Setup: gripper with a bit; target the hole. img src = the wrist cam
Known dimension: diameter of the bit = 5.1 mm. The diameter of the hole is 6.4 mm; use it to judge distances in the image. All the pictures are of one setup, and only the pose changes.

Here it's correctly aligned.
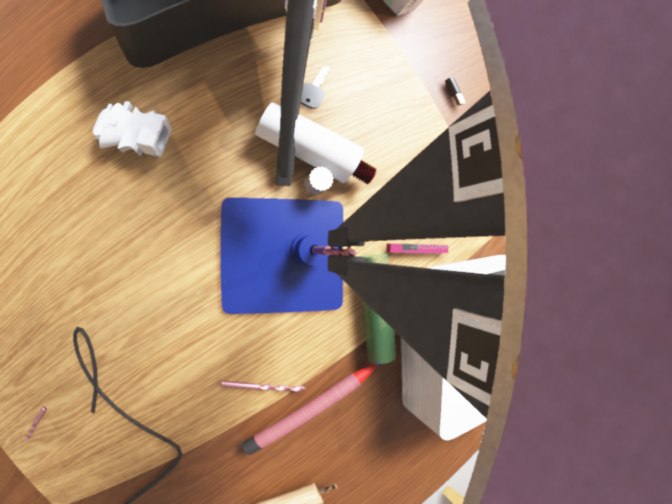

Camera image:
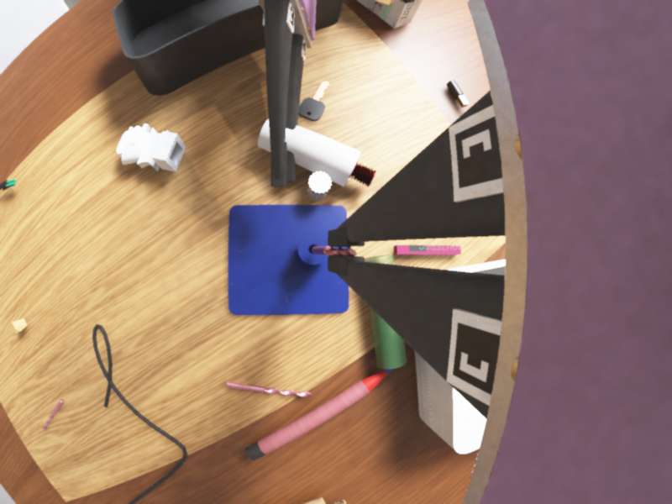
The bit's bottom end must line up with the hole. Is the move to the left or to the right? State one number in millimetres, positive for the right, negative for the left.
-0.7
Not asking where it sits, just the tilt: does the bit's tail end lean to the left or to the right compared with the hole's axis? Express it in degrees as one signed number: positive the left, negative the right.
-9
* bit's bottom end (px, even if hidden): (315, 250)
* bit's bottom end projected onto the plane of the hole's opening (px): (314, 251)

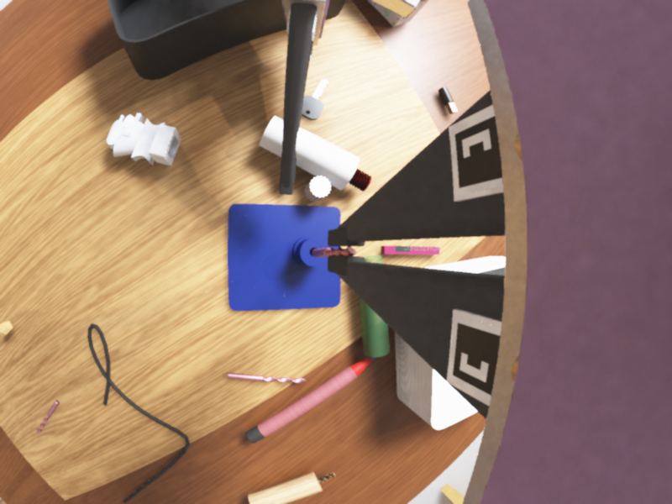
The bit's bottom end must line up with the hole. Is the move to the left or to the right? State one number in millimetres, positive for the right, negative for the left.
4.4
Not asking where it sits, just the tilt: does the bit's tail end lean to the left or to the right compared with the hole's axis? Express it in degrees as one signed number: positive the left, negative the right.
0
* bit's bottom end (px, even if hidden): (315, 253)
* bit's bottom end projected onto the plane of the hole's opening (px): (308, 252)

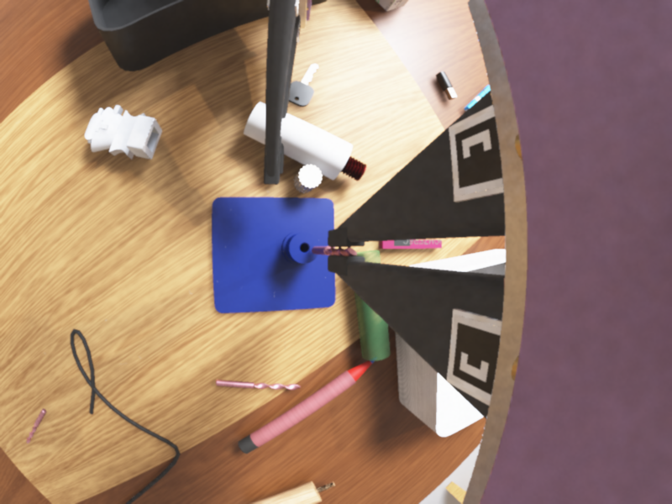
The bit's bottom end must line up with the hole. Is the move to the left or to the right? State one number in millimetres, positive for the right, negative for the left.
-6.6
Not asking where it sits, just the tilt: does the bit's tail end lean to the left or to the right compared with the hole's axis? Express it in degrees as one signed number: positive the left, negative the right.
0
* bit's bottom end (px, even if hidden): (315, 250)
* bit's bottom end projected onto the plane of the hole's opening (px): (313, 250)
